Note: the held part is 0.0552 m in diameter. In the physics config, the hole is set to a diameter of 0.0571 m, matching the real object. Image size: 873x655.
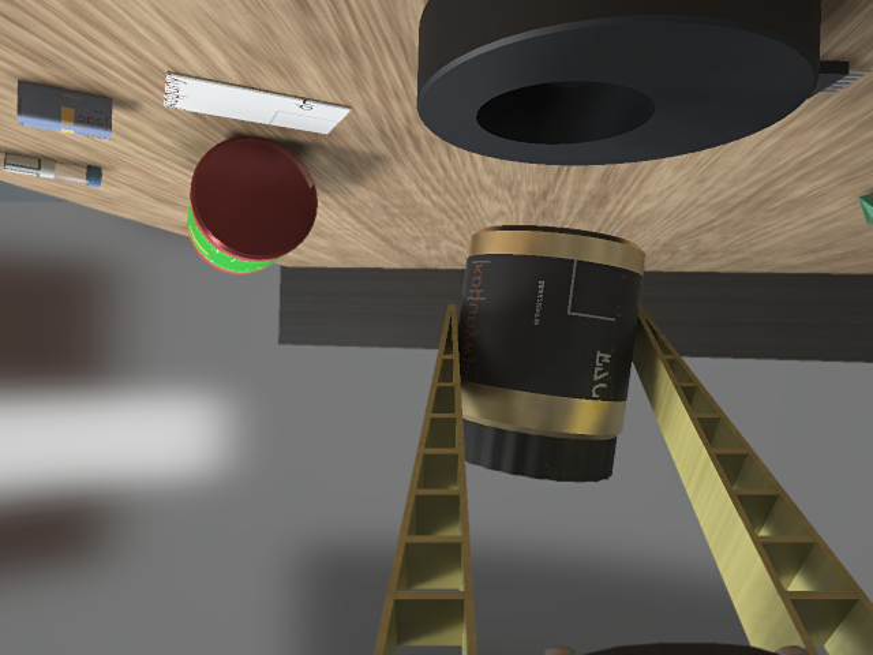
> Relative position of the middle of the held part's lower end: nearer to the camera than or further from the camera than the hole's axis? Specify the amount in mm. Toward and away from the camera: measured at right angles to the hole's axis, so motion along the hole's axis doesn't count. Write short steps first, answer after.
Leading end at (555, 242), hole at (563, 117)
Gap along the axis ≈ 42.0 mm
Pushed straight in, it lands at (559, 110)
Its miss has a component of 6.7 px nearer to the camera
Scale that way ≈ 1.11 px/mm
Offset = 6.7 / 1.11 = 6.0 mm
Answer: nearer, 6.0 mm

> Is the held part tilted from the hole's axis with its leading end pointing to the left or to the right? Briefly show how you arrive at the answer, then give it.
Leading end at (555, 242)
50 mm back along its center line: (535, 397)
If it were straight, that would be at (551, 398)
The difference has a component of 15.9 px to the left
At about 3.17 px/mm, that's 15.9 / 3.17 = 5.0 mm
Its back end leans asin(5.0 / 50) = 6° that way, so its leading end points to the right
Answer: right

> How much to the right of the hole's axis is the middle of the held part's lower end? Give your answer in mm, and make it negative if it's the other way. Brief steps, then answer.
Leading end at (555, 242), hole at (563, 117)
Gap along the axis ≈ 42.0 mm
Pushed straight in, it lands at (559, 110)
Its miss has a component of 3.5 px to the left
Scale that way ≈ 3.16 px/mm
Offset = 3.5 / 3.16 = 1.1 mm
Answer: -1.1

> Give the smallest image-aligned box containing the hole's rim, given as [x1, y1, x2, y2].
[476, 81, 655, 144]

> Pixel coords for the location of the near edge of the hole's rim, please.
(564, 81)

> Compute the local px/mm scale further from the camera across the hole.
1.1

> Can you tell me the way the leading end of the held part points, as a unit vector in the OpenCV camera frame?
[0.13, -0.99, -0.01]
